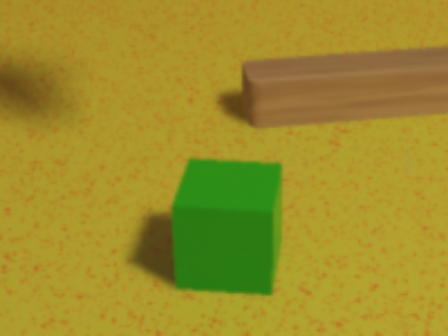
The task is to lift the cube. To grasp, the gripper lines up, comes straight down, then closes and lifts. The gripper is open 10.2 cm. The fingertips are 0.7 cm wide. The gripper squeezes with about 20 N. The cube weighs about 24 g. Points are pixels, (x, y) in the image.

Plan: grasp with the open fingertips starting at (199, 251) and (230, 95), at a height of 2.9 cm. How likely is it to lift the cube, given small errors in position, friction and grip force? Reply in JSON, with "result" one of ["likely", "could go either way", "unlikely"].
{"result": "could go either way"}
